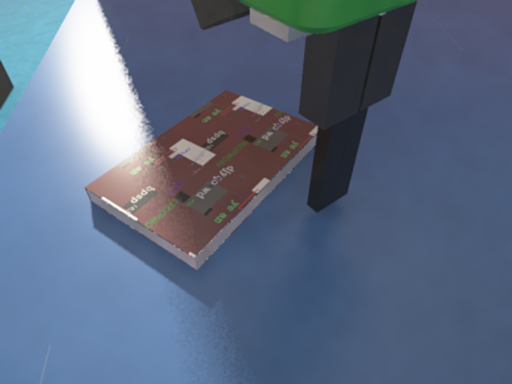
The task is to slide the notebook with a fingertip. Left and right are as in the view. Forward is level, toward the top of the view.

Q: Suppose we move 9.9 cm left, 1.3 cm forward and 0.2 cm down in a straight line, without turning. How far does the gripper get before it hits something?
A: About 3.3 cm
